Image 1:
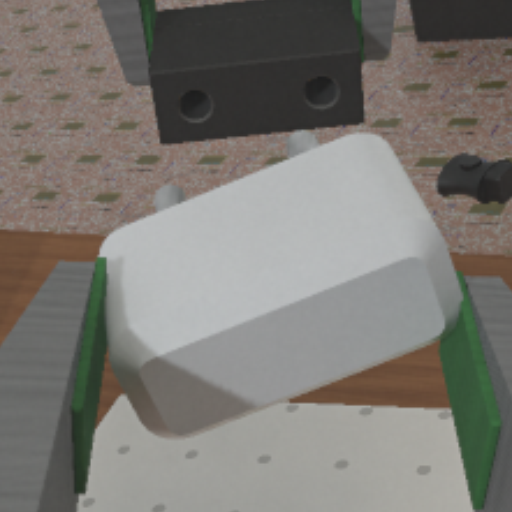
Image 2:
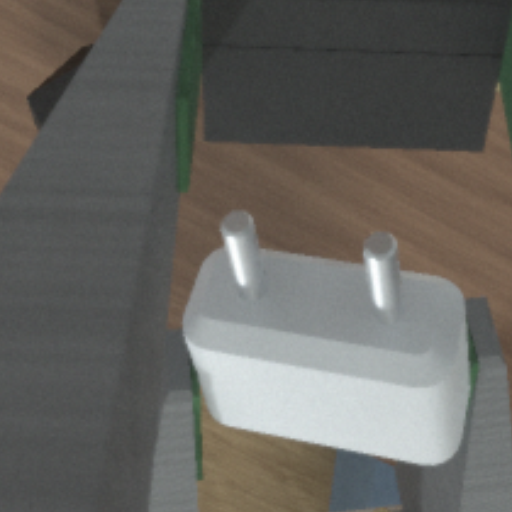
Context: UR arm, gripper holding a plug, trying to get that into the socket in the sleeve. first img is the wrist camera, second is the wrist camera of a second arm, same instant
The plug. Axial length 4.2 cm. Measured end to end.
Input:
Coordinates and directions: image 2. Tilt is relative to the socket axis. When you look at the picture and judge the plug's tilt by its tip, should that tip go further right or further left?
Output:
The tip should go further right.
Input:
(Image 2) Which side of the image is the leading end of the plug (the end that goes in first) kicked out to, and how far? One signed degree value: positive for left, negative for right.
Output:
9°
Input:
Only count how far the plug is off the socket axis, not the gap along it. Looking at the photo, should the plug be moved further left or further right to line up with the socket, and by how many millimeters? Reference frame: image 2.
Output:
Further right, 3 mm
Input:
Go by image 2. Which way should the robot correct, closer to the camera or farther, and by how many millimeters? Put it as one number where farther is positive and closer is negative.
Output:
+2 mm
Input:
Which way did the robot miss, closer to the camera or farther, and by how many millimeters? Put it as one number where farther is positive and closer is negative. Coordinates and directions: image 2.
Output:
-2 mm
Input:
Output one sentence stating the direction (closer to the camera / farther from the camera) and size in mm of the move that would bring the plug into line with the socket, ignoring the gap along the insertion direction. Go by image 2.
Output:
Move it 2 mm farther from the camera.
